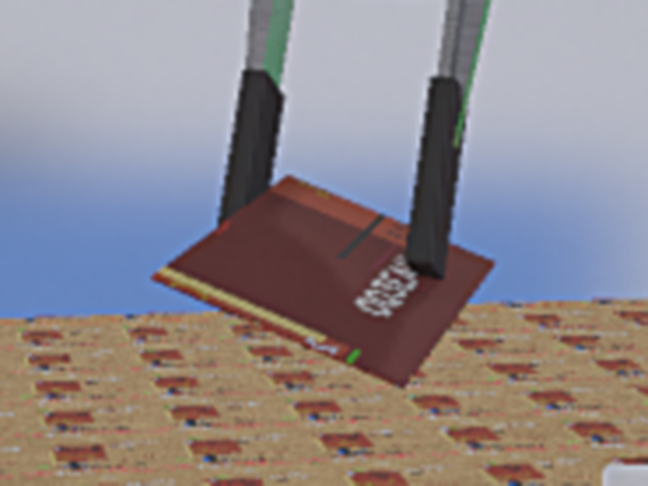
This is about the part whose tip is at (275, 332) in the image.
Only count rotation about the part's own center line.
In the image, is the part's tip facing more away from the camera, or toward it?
Toward
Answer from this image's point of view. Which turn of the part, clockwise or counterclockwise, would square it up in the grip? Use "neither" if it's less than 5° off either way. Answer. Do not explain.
Counterclockwise
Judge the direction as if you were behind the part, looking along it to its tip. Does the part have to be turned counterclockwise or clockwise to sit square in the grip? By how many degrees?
20° clockwise
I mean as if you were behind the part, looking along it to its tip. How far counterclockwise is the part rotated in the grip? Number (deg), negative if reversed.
20
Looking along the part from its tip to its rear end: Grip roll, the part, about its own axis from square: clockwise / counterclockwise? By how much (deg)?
20° clockwise
